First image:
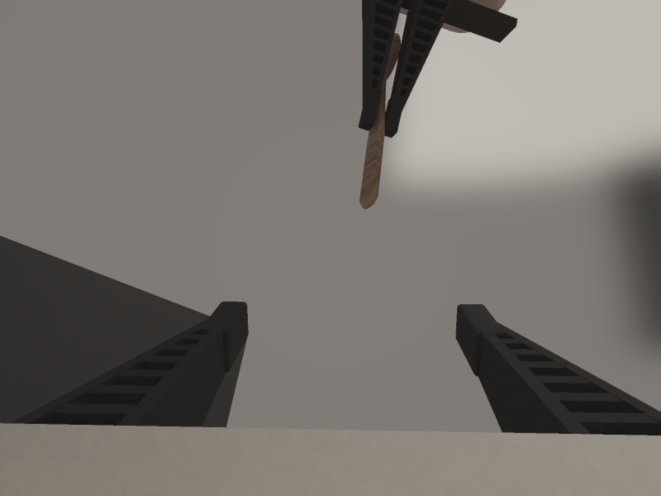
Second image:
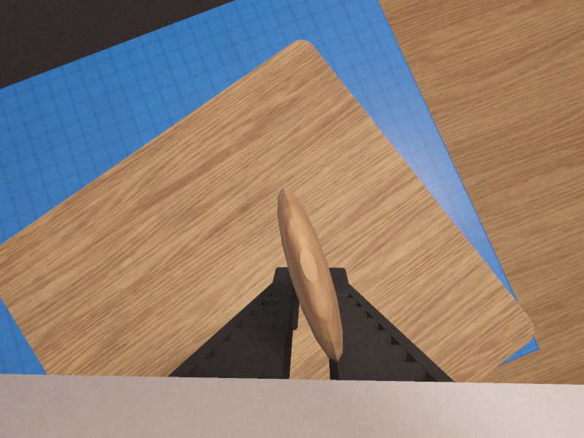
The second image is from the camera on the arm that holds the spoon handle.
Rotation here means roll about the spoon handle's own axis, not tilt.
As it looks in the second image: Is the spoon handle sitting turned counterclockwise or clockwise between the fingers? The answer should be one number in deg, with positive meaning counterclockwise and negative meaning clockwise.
18
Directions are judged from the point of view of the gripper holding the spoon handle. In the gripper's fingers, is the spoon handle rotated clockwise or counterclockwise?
Counterclockwise
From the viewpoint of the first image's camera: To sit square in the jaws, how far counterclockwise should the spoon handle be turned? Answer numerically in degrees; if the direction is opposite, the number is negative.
18
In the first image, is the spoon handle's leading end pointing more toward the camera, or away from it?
Toward
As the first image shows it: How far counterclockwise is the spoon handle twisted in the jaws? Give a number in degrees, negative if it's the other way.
-18
